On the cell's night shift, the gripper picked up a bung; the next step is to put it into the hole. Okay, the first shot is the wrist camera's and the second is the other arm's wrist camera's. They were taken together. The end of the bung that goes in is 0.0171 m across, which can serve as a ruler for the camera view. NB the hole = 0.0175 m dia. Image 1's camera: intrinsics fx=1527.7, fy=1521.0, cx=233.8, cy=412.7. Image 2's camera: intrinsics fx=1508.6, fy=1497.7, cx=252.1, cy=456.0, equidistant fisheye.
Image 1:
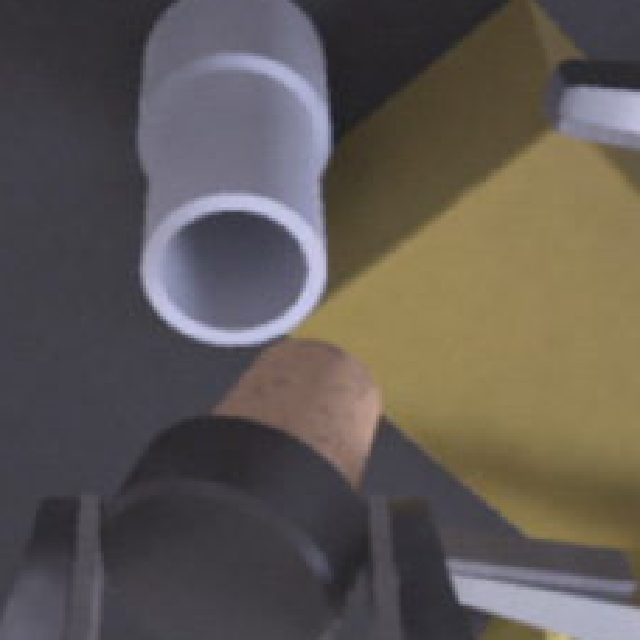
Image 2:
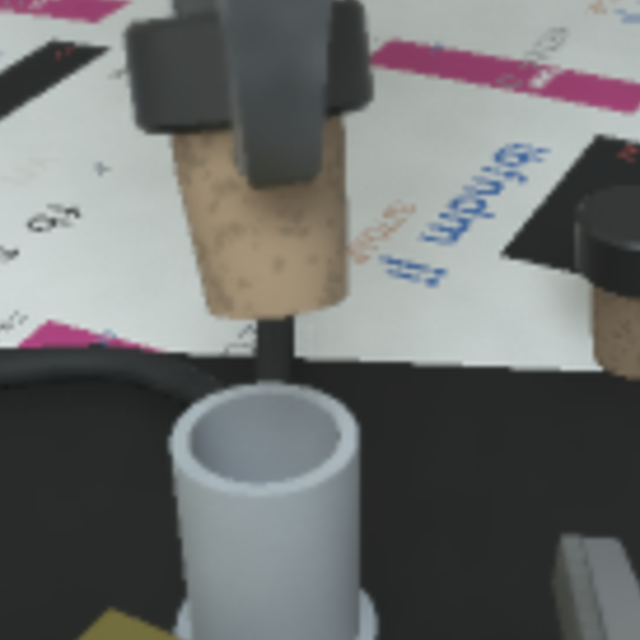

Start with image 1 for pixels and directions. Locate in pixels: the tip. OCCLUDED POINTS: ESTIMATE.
[315, 393]
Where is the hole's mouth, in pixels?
[233, 272]
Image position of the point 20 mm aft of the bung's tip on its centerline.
[250, 514]
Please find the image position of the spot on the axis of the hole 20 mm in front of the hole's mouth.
[233, 378]
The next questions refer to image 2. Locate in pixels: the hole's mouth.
[264, 436]
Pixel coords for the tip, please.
[277, 302]
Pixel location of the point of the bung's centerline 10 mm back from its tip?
[266, 206]
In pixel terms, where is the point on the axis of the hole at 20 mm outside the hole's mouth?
[254, 288]
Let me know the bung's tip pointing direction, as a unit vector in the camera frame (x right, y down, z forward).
[0.12, 0.95, 0.30]
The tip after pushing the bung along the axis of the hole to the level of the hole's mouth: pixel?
[287, 480]
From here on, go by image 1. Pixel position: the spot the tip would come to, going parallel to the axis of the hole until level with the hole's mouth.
[307, 268]
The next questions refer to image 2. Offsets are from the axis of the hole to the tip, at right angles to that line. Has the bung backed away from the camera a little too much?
No
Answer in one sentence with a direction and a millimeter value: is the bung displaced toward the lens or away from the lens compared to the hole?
It is displaced 8 mm toward the lens.
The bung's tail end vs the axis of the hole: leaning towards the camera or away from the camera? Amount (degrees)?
20 deg away
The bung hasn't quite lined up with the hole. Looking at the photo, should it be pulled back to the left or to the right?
It should be pulled back to the left.
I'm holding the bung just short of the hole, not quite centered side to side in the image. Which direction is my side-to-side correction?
Leftward.
